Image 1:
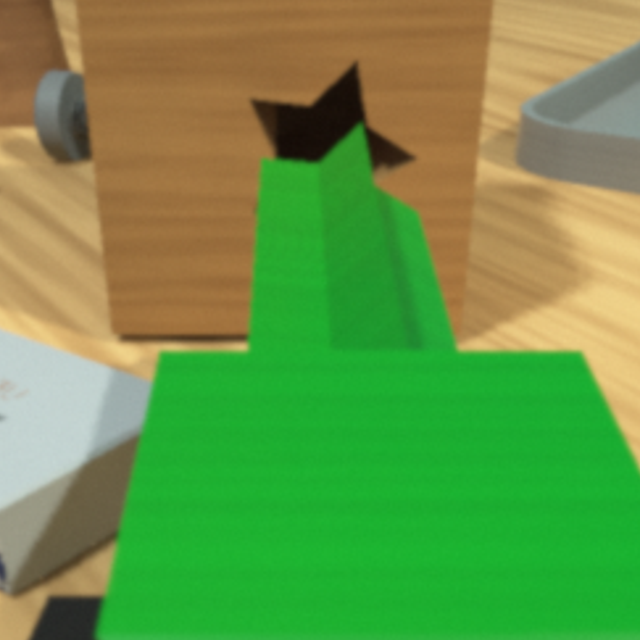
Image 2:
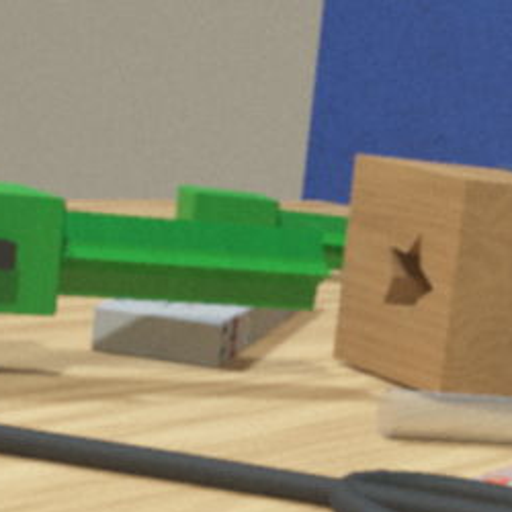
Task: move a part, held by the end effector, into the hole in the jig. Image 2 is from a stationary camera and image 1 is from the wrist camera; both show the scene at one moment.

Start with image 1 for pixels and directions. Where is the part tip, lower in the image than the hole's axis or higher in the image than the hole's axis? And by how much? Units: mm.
higher, 1.3 mm
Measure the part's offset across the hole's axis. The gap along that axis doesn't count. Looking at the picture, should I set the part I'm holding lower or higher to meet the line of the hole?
lower
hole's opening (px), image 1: (325, 158)
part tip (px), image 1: (331, 212)
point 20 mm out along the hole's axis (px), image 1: (328, 199)
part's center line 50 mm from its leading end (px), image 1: (348, 382)
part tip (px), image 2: (311, 269)
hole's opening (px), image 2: (407, 280)
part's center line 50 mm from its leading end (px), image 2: (133, 256)
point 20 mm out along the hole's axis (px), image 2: (342, 276)
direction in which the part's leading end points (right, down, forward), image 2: [0.80, -0.01, 0.60]
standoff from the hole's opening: 29.5 mm
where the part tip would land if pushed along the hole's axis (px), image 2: (407, 276)
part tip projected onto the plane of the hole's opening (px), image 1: (326, 149)
